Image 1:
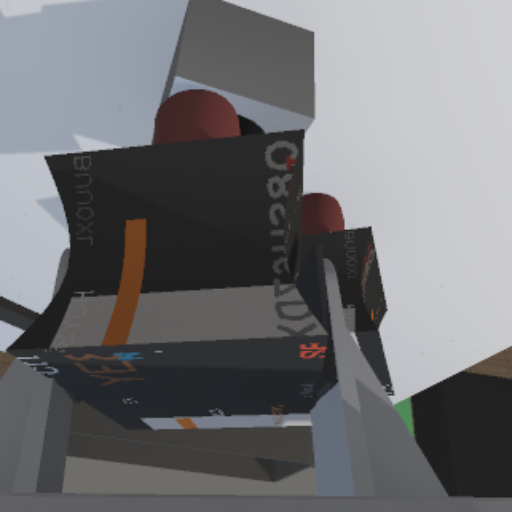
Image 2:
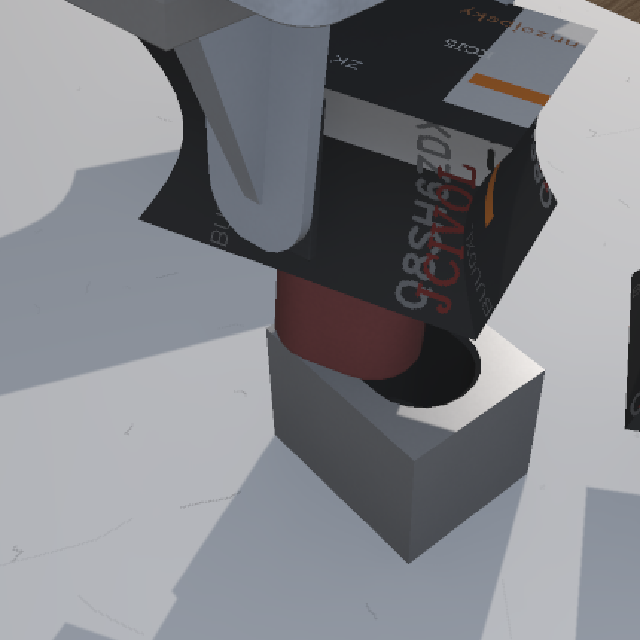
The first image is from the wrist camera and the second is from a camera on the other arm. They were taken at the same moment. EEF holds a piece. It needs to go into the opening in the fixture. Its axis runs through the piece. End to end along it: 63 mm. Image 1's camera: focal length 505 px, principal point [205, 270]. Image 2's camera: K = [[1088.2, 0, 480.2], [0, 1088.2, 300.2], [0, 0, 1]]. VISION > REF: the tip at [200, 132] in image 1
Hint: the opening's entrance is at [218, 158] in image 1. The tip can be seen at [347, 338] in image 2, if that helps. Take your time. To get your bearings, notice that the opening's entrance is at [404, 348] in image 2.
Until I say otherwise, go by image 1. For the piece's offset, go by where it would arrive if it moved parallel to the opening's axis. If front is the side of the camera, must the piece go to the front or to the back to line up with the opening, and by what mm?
To the back, 9 mm.
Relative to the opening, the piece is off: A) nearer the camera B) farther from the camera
A
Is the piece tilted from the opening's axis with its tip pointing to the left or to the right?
Left
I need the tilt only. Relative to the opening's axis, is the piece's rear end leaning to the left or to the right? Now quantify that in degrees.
Right, 6 degrees
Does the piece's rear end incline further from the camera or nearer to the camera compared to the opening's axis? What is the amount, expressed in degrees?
Further, 1 degree
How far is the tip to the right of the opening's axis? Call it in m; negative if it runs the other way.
-0.005
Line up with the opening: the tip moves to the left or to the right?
Right
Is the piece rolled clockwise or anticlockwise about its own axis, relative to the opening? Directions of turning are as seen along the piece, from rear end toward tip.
Anticlockwise
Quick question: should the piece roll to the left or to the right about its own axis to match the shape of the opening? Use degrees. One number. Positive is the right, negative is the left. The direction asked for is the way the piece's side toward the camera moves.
25
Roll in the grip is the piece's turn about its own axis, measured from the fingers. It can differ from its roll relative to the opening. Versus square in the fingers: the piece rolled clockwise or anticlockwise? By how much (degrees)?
Anticlockwise, 13 degrees
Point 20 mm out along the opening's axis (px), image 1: [211, 222]
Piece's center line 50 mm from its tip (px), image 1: [197, 331]
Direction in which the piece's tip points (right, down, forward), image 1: [0.00, -0.88, 0.47]
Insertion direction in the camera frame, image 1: [0.10, -0.87, 0.49]
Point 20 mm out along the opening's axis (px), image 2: [408, 268]
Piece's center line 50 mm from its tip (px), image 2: [371, 101]
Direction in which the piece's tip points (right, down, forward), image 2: [-0.15, 0.77, 0.62]
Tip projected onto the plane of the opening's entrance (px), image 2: [348, 342]
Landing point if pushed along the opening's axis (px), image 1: [200, 129]
